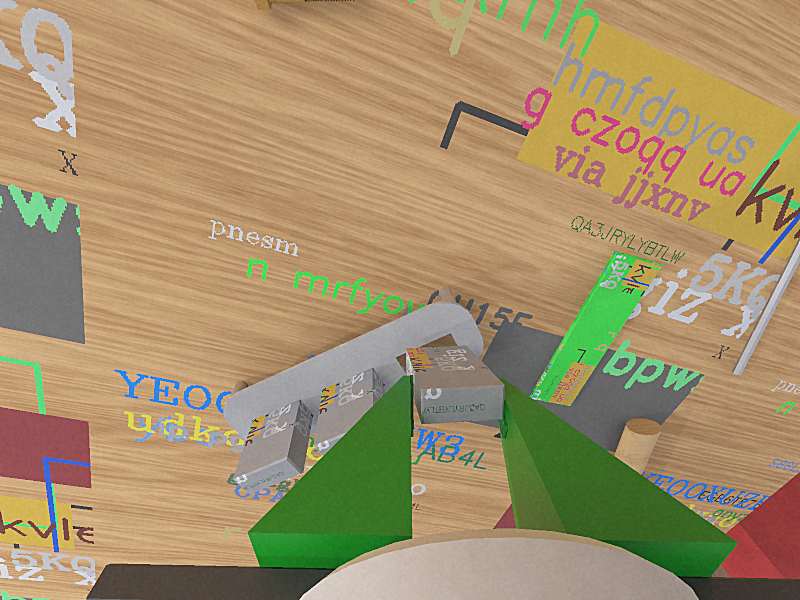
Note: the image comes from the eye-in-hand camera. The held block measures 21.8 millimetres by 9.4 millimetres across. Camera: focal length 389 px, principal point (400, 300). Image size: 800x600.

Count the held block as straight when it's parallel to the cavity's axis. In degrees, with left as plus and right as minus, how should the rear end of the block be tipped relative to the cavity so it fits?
+5°
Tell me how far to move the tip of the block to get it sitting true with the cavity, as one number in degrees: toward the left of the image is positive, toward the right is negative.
-5°
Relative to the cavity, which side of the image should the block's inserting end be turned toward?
Right
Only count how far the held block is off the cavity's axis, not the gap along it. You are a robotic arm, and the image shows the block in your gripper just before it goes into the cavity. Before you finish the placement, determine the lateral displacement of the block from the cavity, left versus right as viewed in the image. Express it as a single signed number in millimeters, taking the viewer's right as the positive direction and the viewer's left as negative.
+2.4 mm
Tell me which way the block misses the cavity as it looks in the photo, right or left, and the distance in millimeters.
Right, 2.4 millimeters
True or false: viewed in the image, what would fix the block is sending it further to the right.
False
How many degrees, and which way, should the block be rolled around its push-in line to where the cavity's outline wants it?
26° counterclockwise.
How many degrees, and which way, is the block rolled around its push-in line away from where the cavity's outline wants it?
26° clockwise.
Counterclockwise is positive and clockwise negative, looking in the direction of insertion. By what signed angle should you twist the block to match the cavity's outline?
+26°
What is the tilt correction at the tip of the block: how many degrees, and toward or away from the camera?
20° toward the camera
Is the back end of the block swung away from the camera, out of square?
No
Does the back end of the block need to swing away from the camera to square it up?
Yes
